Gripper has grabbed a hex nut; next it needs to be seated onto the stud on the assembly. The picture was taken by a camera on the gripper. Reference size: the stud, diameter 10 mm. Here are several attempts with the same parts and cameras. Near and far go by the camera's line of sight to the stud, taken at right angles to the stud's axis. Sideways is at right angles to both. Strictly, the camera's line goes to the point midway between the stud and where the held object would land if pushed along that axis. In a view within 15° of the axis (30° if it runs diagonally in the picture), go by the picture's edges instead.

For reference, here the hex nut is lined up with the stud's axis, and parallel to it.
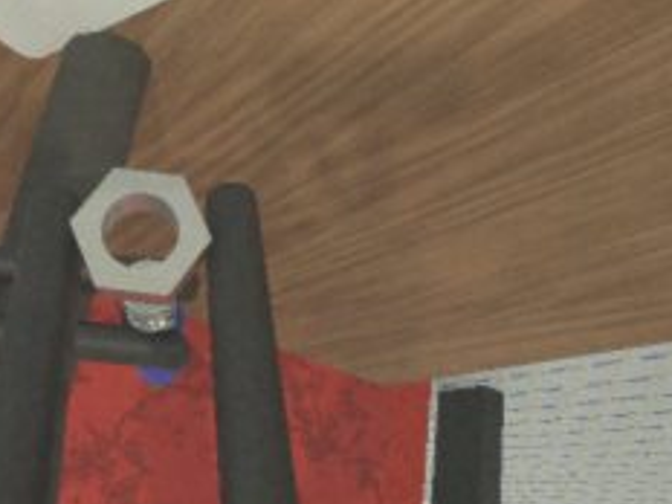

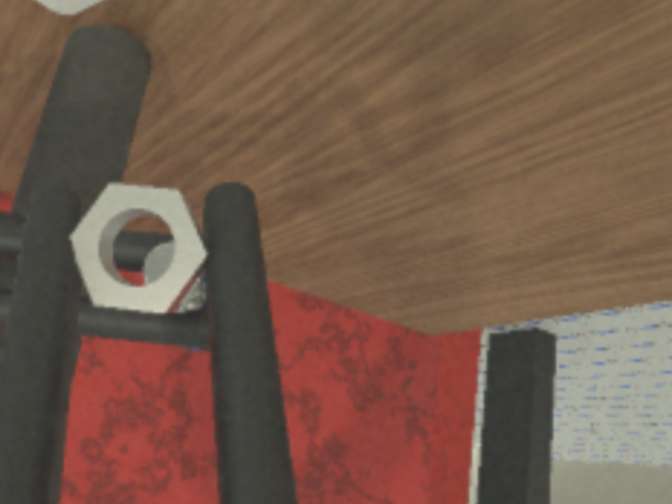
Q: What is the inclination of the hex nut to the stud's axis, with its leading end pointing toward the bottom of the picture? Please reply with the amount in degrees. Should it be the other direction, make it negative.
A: -6
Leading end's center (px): (147, 251)
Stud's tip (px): (172, 270)

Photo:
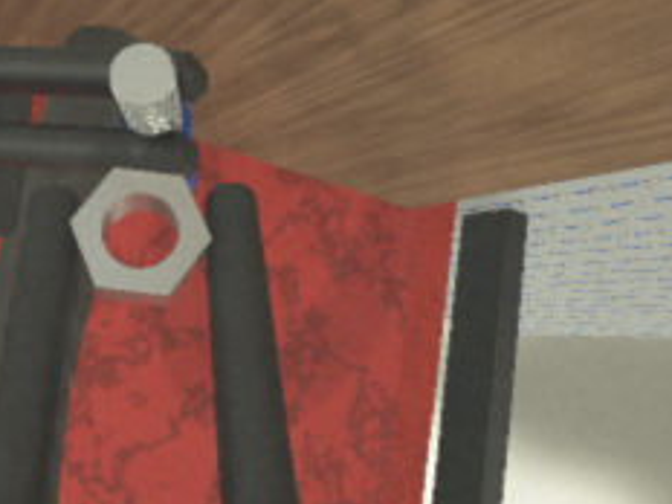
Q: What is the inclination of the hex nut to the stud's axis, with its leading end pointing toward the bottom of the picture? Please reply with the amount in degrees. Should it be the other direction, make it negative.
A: +12
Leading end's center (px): (142, 245)
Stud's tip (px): (142, 75)

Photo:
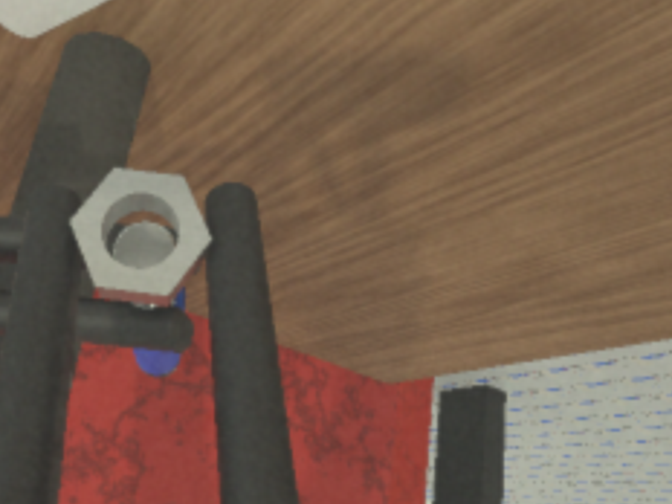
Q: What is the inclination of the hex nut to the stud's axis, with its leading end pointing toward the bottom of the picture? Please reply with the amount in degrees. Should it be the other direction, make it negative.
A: 0
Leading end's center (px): (142, 245)
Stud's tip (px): (144, 252)

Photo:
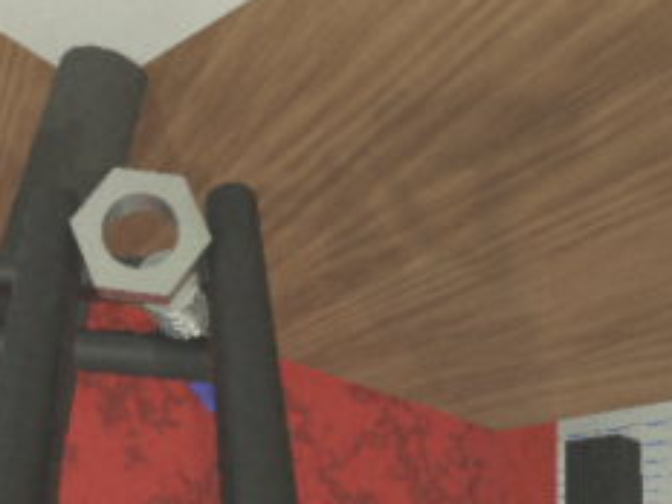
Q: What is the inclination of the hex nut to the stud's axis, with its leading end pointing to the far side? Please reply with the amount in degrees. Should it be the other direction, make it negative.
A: +6
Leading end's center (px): (142, 245)
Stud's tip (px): (166, 280)

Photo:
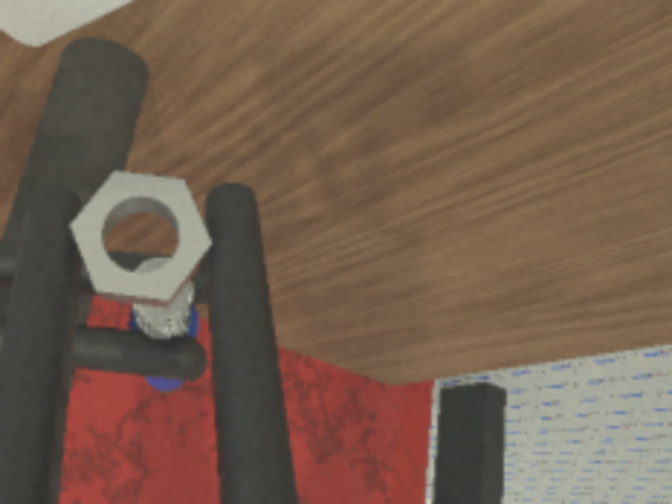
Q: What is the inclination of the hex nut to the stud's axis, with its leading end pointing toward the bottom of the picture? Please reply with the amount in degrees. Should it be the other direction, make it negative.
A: -2
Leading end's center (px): (142, 247)
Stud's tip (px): (161, 287)

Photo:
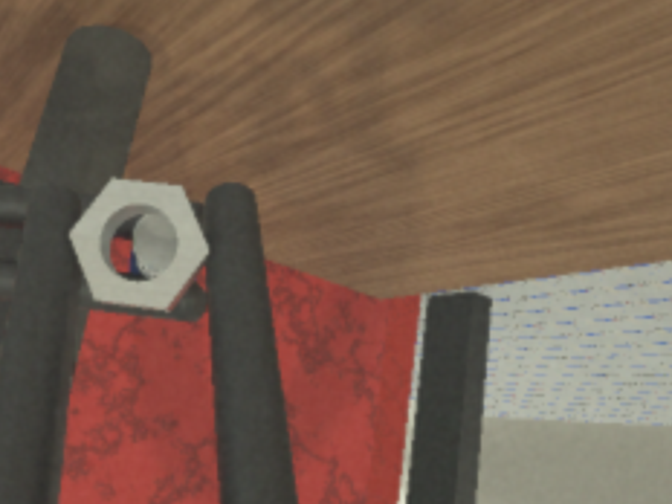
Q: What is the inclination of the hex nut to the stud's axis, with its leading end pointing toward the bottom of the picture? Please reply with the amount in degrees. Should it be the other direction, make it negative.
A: 0
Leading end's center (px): (145, 249)
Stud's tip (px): (163, 239)
